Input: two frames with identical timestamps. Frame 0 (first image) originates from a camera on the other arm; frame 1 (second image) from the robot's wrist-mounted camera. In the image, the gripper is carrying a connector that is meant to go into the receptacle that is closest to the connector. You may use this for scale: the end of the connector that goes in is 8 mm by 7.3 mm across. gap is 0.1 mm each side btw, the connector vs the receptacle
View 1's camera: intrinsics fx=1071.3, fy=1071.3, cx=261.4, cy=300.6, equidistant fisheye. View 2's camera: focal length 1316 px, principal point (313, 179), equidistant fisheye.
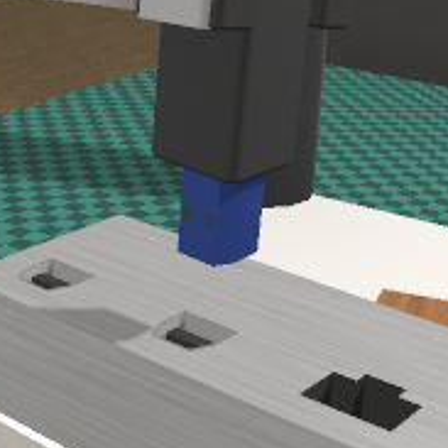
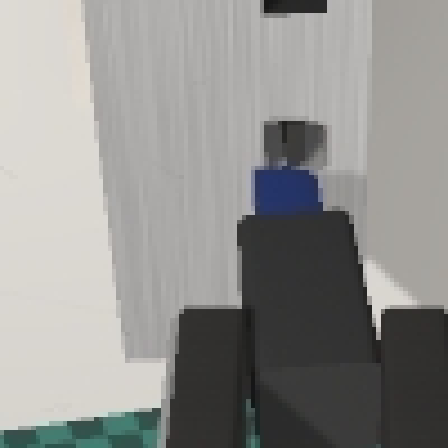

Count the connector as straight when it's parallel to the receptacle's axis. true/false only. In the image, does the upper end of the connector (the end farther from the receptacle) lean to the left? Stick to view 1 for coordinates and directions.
false
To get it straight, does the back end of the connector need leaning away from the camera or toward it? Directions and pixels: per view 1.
Away from the camera
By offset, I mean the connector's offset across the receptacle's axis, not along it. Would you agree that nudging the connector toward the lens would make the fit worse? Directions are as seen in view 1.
No
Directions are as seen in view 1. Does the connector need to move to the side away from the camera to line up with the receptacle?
No
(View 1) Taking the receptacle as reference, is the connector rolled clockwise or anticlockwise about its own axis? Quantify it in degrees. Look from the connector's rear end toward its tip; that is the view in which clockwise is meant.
0°
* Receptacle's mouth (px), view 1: (190, 332)
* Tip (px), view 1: (213, 251)
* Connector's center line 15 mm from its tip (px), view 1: (224, 136)
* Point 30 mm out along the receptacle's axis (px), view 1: (199, 100)
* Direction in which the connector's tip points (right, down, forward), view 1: [-0.10, 0.89, 0.45]
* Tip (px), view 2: (284, 194)
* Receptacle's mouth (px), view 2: (295, 148)
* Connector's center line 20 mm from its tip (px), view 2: (302, 303)
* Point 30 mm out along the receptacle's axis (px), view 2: (322, 314)
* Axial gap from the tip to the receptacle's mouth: 10.7 mm
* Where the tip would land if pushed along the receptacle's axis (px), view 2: (277, 140)
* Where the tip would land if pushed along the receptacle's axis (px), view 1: (210, 329)
